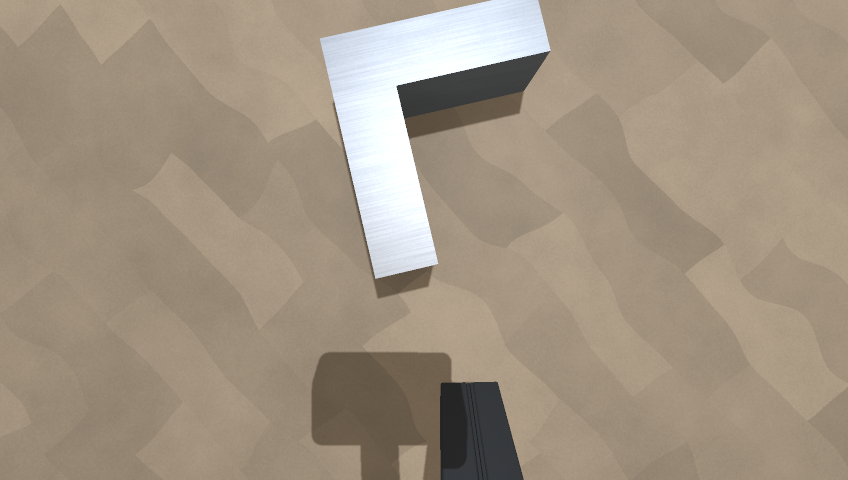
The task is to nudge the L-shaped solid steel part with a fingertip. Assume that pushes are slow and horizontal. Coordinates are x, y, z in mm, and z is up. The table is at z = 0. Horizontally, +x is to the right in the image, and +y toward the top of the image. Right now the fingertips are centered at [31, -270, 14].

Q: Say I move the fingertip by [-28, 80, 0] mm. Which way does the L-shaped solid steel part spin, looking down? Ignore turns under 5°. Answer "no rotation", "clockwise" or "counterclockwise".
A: clockwise

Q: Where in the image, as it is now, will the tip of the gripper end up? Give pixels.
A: [391, 172]

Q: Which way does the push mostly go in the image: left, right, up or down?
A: up
